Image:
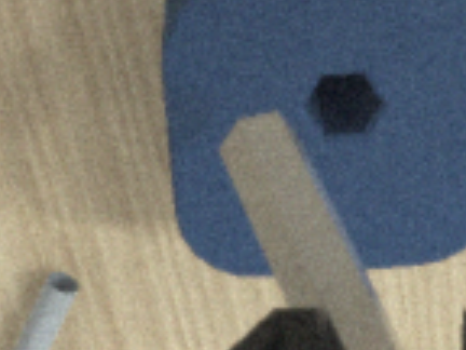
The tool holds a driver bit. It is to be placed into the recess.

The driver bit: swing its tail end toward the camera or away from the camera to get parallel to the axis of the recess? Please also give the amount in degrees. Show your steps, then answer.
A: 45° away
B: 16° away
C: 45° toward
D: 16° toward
Leading end at (256, 137)
30 mm back along its center line: (352, 342)
If it were straight, that would be at (267, 295)
The difference has a component of 72.8 px away from the camera
At about 8.57 px/mm, that's 72.8 / 8.57 = 8.5 mm
Its tail end leans asin(8.5 / 30) = 16° that way, so its leading end points toward the camera
Final answer: D
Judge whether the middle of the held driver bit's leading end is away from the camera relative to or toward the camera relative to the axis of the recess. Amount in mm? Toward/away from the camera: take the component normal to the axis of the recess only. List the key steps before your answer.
Leading end at (256, 137), recess at (343, 106)
Gap along the axis ≈ 10.6 mm
Pushed straight in, it lands at (253, 94)
Its miss has a component of 24.8 px toward the camera
Scale that way ≈ 7.46 px/mm
Offset = 24.8 / 7.46 = 3.3 mm
Final answer: 3.3 mm toward
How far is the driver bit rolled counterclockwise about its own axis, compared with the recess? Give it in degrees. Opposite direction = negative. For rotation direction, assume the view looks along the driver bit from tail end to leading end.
-1
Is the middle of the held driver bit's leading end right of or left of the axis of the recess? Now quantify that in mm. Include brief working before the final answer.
Leading end at (256, 137), recess at (343, 106)
Gap along the axis ≈ 10.6 mm
Pushed straight in, it lands at (253, 94)
Its miss has a component of 87.7 px left
Scale that way ≈ 8.43 px/mm
Offset = 87.7 / 8.43 = 10.4 mm
Final answer: 10.4 mm left
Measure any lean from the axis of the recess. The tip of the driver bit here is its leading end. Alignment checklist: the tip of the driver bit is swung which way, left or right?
left
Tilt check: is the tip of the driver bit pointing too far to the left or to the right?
left
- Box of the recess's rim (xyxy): [306, 75, 379, 137]
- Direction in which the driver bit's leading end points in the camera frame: [-0.36, -0.64, 0.68]
